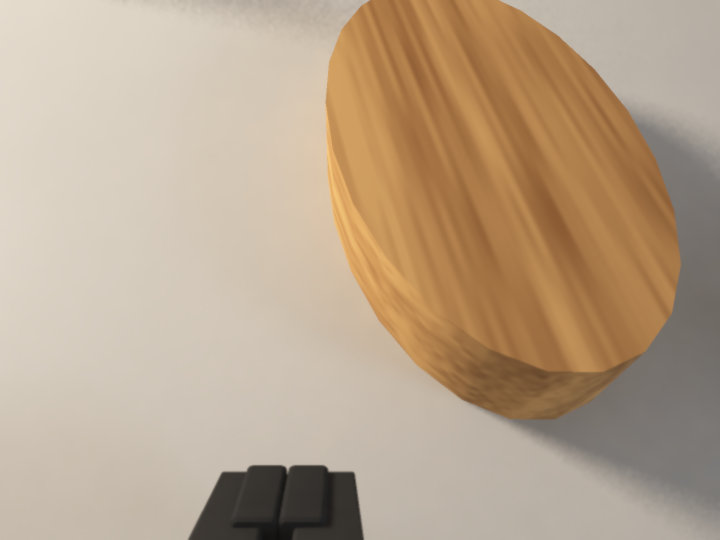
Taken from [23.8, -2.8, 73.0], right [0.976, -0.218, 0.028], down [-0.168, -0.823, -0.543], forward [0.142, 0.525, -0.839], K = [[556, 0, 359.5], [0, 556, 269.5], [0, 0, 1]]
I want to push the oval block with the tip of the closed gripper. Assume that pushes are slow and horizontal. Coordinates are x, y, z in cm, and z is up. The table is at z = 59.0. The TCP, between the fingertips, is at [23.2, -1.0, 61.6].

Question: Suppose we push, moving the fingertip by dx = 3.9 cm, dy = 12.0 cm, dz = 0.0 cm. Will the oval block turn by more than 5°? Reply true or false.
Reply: true
